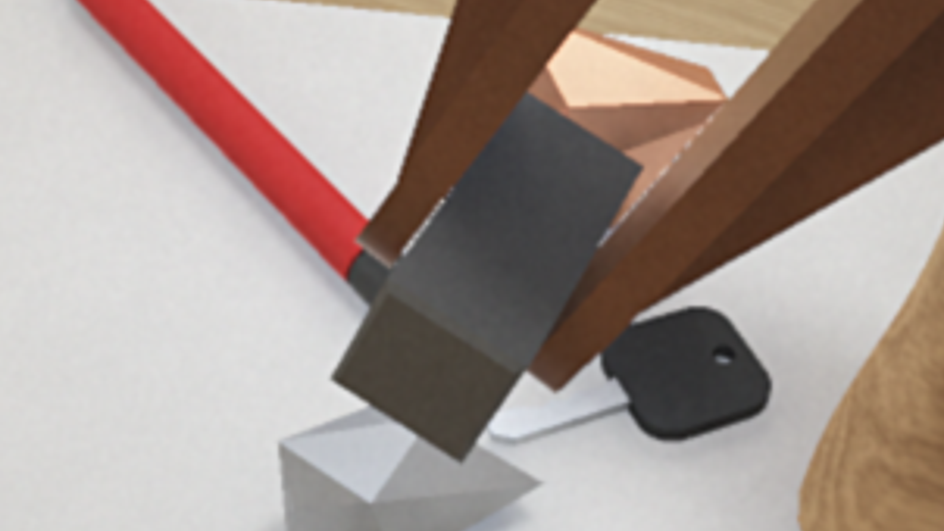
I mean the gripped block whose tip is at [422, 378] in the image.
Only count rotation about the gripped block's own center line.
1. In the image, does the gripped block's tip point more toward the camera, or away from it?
Toward
